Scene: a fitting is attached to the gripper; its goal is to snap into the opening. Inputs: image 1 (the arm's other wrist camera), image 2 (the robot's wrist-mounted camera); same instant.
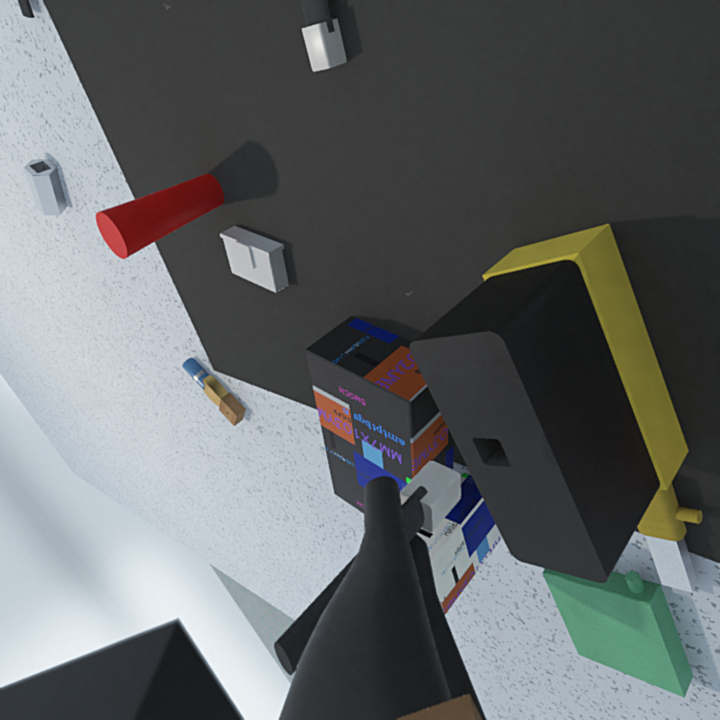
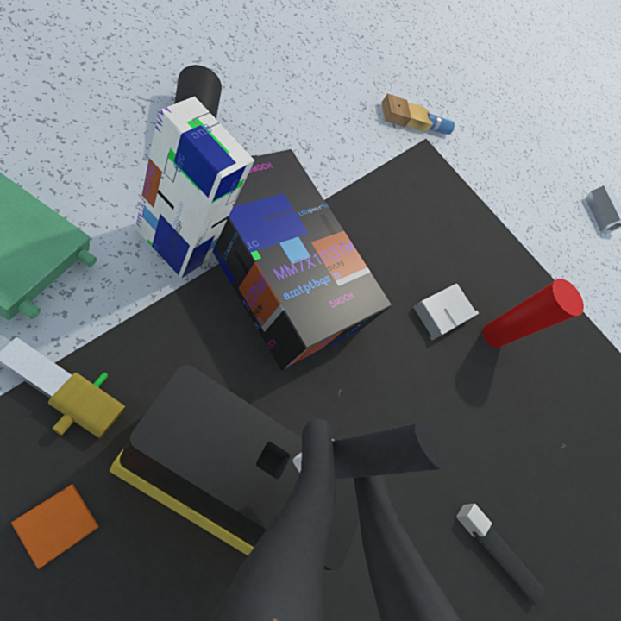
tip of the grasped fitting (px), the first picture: (445, 479)
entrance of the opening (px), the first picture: (491, 452)
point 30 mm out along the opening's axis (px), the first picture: (419, 536)
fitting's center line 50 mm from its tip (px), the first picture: (289, 652)
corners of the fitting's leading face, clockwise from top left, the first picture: (430, 459), (460, 473), (460, 498), (431, 484)
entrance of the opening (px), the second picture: (273, 460)
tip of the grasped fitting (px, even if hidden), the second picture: (310, 464)
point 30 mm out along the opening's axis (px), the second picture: (314, 440)
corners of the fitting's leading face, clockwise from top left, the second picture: (292, 460), (313, 443), (328, 467), (307, 485)
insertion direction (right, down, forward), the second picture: [-0.40, 0.41, 0.82]
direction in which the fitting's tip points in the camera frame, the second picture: [-0.42, 0.33, 0.85]
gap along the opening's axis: 17.3 mm
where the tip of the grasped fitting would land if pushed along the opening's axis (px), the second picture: (287, 473)
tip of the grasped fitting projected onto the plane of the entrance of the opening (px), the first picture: (485, 434)
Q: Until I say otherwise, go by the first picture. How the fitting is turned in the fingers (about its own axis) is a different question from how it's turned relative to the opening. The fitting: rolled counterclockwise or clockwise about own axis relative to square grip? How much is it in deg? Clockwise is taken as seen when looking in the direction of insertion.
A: clockwise, 25°
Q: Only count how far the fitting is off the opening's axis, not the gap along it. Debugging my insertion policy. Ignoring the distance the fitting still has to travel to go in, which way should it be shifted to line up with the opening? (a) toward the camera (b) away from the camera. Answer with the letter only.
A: b
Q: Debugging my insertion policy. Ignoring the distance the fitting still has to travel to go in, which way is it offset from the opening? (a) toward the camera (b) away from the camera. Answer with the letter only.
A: a
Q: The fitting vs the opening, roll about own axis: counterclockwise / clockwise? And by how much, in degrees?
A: clockwise, 25°
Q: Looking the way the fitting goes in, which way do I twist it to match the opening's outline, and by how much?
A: Counterclockwise, 25°
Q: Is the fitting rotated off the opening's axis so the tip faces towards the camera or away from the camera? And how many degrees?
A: away, 5°
